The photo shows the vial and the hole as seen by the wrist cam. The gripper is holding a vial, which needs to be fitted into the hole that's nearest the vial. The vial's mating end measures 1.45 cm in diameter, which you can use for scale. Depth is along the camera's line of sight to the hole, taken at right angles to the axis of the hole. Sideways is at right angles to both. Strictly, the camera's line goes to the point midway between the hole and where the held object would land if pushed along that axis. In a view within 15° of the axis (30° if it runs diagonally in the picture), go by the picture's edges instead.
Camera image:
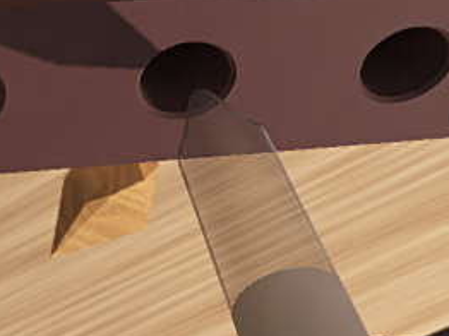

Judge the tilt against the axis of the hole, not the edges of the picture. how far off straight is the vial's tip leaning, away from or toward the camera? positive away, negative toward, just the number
+2°
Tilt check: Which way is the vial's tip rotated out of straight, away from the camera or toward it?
The tip is rotated 2° away from the camera.
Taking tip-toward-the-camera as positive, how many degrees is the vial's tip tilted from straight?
-2 degrees
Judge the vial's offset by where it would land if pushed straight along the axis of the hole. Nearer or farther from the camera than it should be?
nearer
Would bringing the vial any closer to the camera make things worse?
Yes
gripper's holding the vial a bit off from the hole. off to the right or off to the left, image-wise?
to the right
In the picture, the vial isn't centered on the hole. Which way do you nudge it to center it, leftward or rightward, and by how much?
Leftward, 1.1 mm
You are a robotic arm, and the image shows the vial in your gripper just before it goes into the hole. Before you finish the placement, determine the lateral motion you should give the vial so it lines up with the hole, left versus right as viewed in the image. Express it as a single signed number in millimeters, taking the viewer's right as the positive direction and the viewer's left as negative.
-1.1 mm
